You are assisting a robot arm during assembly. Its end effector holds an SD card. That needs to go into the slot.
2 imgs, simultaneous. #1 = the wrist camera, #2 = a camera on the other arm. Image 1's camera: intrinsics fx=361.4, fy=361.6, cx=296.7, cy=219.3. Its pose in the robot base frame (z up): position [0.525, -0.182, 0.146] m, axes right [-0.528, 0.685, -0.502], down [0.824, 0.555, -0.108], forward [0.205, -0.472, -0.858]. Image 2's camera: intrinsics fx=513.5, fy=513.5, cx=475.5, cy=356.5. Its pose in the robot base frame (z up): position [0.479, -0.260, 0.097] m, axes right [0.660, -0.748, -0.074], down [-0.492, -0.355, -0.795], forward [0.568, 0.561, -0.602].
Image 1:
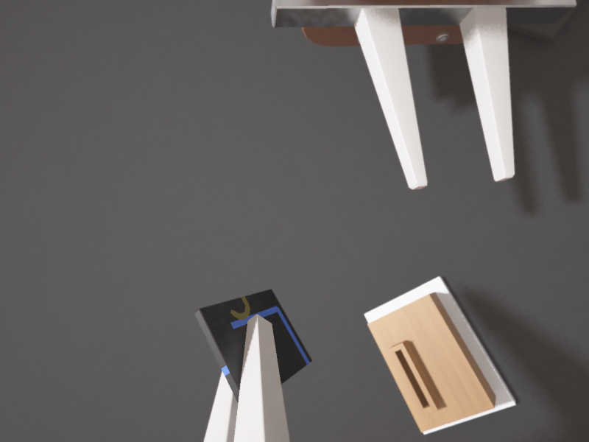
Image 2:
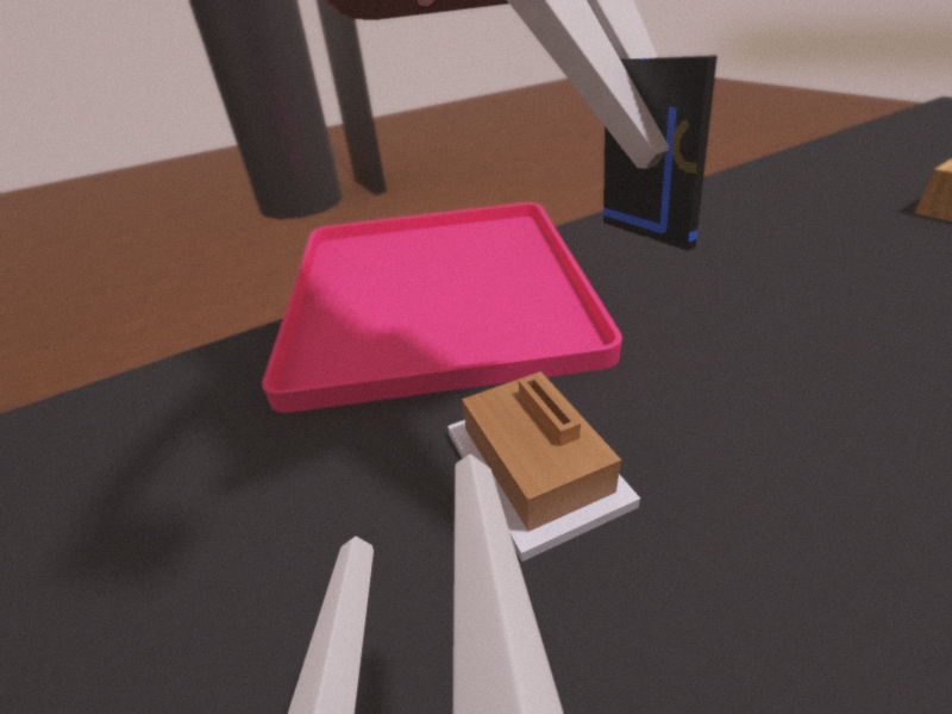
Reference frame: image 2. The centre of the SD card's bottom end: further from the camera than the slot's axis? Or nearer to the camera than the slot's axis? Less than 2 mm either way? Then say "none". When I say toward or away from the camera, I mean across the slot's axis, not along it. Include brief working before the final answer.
Image 2: leading end at [645, 235], slot at [547, 400]
Image 1: leading end at [289, 325], slot at [411, 378]
Let g be the gap along the axis, d the offset away from image 2's camera, and s the offset to the right in image 2
s ≈ 22.0 mm
In image 2 it looks 34.7 mm out along the axis: 0.74 g + 0.67 d - 0.06 s = 34.7
In image 1 it looks -33.8 mm across the axis (right is positive): 0.52 d - 0.85 s = -33.8
Solving: g = 75.0 mm, d = -29.0 mm
=> nearer
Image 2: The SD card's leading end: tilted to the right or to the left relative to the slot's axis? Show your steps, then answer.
Leading end at [645, 235]
30 mm back along its center line: [655, 70]
If it were straight, that would be at [667, 71]
The difference has a component of 10.8 px to the left
At about 6.03 px/mm, that's 10.8 / 6.03 = 1.8 mm
Its back end leans asin(1.8 / 30) = 3° that way, so its leading end points to the right
=> right
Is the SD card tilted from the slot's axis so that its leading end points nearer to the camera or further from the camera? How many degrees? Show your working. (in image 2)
If it were straight, the SD card would be seen about 66° from end-on
It's seen about 70° from end-on
Its back end leans 70 - 66 = 4° further from the camera, so its leading end points nearer to the camera
=> nearer, 4 degrees
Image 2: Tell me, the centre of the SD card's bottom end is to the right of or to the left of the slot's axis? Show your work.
Leading end at [645, 235], slot at [547, 400]
Gap along the axis ≈ 74.4 mm
Pushed straight in, it lands at [613, 472]
Its miss has a component of 70.2 px to the right
Scale that way ≈ 3.19 px/mm
Offset = 70.2 / 3.19 = 22.0 mm
=> right
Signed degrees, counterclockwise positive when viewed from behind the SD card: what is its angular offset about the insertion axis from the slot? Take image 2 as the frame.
+5
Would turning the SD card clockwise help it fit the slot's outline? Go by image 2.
Yes.
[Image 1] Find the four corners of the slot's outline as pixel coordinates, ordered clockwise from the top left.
[394, 352], [400, 349], [429, 406], [423, 408]
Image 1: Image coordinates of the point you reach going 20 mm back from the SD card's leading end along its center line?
[250, 343]
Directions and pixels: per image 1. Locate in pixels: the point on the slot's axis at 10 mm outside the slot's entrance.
[406, 384]
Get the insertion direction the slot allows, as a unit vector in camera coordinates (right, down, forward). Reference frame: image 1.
[0.50, 0.11, 0.86]
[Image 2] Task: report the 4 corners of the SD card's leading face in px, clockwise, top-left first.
[603, 223], [610, 221], [695, 248], [687, 251]
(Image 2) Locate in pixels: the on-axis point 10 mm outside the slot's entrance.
[548, 378]
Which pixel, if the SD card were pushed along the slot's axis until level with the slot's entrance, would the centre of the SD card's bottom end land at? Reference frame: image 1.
[370, 303]
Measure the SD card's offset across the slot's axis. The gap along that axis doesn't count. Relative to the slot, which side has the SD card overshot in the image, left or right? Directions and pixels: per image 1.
Left
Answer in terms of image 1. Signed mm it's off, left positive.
17.9 mm
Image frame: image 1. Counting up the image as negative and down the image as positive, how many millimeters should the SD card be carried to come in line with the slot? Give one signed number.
+31.5 mm
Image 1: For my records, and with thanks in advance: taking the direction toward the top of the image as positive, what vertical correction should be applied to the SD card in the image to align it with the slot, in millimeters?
-31.5 mm
